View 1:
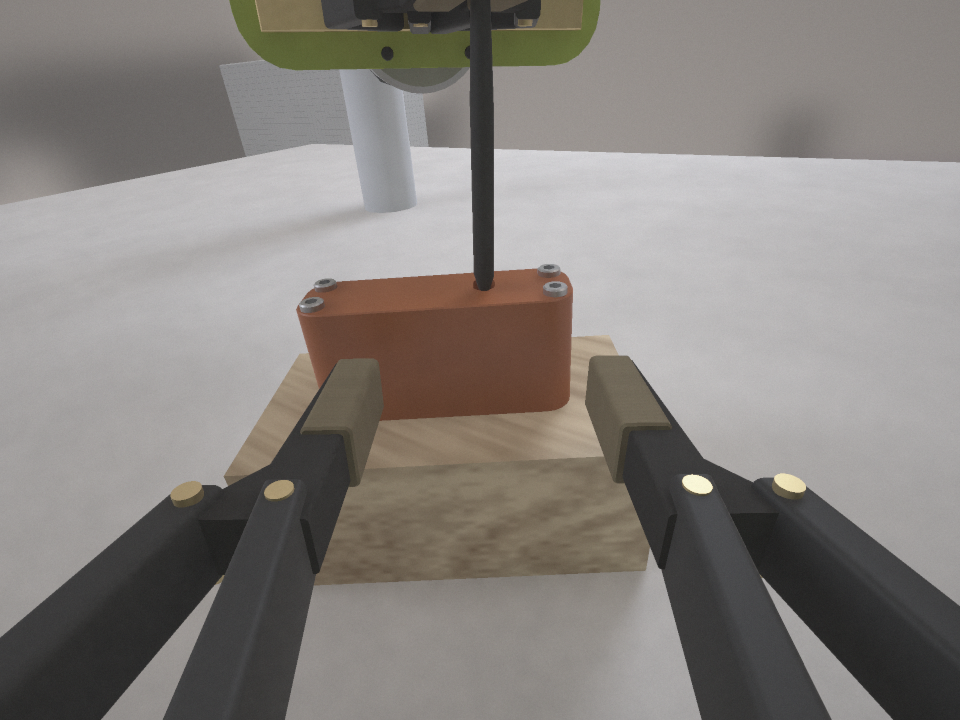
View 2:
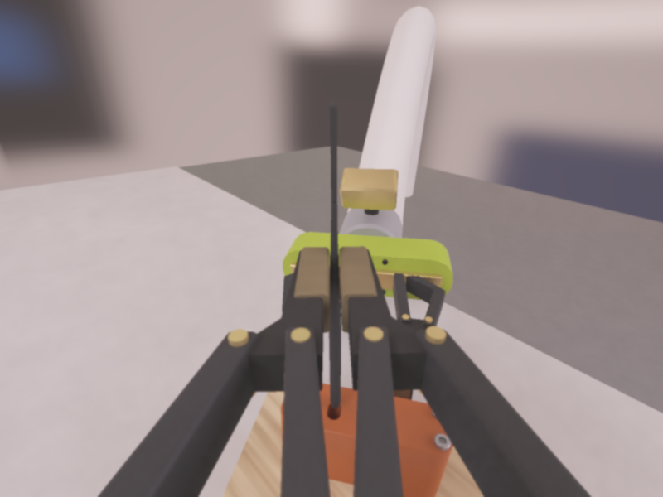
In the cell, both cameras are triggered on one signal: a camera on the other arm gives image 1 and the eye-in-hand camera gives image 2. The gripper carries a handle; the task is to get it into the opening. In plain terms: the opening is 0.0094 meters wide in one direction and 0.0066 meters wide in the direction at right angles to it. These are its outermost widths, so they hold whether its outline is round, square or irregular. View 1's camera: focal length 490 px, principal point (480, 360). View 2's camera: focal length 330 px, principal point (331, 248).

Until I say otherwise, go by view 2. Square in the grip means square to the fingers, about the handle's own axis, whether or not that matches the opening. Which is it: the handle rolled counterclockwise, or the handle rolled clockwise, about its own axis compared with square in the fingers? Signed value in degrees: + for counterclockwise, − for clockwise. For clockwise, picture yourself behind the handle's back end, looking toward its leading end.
0.0
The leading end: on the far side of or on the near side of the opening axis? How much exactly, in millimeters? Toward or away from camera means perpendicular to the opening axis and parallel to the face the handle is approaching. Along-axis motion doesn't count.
far side, 3.4 mm
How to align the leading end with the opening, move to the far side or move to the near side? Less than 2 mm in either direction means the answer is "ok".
near side
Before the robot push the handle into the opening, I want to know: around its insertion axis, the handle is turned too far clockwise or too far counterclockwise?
Too far counterclockwise
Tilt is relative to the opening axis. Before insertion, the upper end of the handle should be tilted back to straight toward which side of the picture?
Right
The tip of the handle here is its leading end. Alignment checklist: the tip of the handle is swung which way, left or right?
right
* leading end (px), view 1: (483, 287)
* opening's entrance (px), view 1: (483, 284)
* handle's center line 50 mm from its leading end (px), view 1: (481, 93)
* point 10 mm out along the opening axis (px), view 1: (481, 251)
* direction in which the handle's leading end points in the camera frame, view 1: [0.02, 0.86, 0.51]
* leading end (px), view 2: (335, 404)
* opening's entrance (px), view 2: (334, 411)
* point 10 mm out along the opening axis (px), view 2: (335, 396)
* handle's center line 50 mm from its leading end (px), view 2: (334, 323)
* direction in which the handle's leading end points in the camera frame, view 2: [0.01, 0.89, 0.46]
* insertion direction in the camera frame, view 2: [-0.04, 0.89, 0.46]
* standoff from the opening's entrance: 0.2 mm
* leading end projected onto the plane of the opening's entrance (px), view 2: (335, 404)
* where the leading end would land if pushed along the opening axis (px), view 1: (483, 288)
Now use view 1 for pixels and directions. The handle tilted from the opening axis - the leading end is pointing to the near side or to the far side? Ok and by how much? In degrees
near side, 0.2 degrees
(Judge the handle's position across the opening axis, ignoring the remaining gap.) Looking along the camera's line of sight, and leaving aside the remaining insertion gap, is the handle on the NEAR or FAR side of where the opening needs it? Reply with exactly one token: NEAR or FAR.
NEAR
